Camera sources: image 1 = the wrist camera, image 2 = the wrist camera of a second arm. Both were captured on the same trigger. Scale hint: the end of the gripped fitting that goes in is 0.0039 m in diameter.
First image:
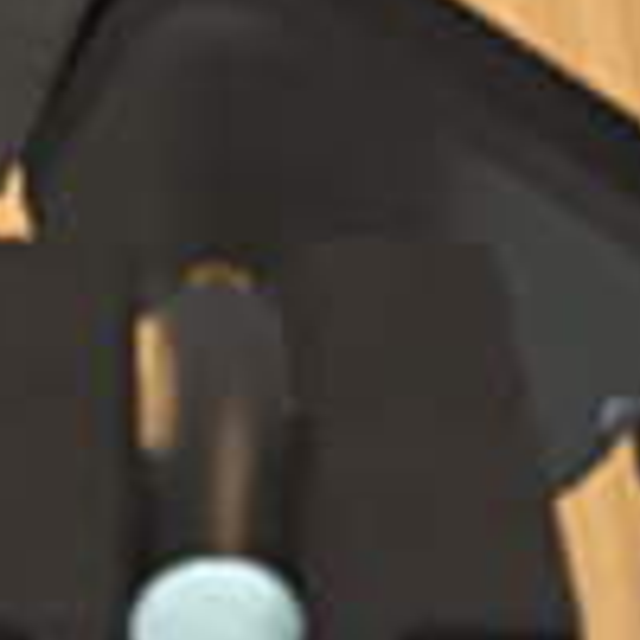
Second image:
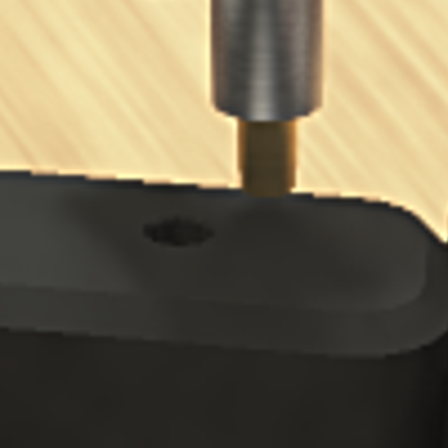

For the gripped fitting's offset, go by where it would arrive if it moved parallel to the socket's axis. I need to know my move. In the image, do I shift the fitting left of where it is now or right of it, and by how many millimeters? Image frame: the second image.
Left of it, 5.8 mm
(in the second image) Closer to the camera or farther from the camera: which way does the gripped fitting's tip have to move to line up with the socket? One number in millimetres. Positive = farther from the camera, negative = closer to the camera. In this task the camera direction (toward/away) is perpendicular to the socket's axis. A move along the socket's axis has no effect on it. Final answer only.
-3.9
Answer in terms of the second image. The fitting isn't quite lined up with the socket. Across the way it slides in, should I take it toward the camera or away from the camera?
toward
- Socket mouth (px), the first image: x=343, y=269
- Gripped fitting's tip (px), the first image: x=217, y=294
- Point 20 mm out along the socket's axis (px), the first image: x=340, y=440
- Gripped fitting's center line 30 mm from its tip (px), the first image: x=217, y=576
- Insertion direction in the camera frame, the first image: [-0.02, -0.52, 0.86]
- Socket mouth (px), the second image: x=178, y=230
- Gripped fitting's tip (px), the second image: x=267, y=185
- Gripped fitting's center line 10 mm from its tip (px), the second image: x=267, y=43
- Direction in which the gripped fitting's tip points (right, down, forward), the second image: [0.00, 0.87, 0.50]
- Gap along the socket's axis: 1.7 mm
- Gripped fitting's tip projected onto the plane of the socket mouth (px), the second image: x=266, y=209
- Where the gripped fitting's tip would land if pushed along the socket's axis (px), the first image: x=218, y=281
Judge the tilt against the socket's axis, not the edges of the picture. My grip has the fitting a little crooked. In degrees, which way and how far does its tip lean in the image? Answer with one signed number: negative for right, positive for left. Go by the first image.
2.8°
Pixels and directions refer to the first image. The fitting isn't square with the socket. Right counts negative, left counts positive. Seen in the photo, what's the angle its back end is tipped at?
-2.8°
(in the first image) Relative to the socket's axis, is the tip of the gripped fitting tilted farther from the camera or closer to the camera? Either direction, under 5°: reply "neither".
neither
